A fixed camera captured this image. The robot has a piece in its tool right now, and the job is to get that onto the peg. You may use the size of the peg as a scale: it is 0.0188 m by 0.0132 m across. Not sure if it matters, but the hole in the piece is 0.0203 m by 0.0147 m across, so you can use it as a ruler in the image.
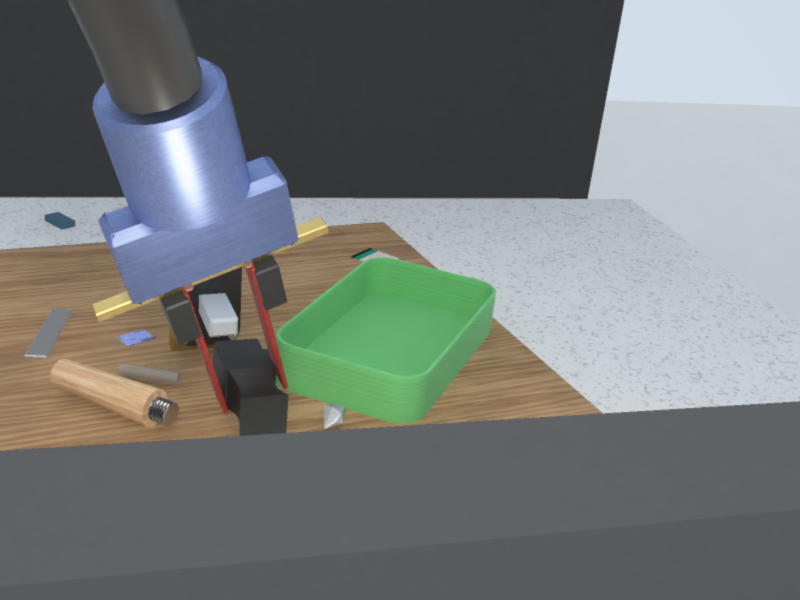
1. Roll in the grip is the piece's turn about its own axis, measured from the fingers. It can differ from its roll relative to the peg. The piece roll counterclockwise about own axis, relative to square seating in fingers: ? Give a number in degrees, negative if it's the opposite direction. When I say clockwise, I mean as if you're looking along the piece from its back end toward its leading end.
-19
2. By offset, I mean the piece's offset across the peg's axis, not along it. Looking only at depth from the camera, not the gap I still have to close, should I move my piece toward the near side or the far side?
Toward the near side.
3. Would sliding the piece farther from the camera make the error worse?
Yes
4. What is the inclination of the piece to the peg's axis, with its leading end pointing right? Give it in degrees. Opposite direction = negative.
0
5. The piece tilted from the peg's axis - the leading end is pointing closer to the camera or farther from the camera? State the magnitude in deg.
0°
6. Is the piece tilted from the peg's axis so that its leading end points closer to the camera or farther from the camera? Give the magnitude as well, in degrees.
0°
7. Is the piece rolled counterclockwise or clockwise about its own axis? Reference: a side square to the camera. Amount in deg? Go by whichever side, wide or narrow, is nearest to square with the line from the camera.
clockwise, 23°
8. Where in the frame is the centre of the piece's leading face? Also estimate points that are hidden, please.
x=235, y=355
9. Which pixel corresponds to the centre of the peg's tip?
x=224, y=328
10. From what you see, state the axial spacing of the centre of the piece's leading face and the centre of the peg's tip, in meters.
0.025 m
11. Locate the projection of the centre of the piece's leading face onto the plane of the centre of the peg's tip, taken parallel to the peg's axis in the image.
x=227, y=338
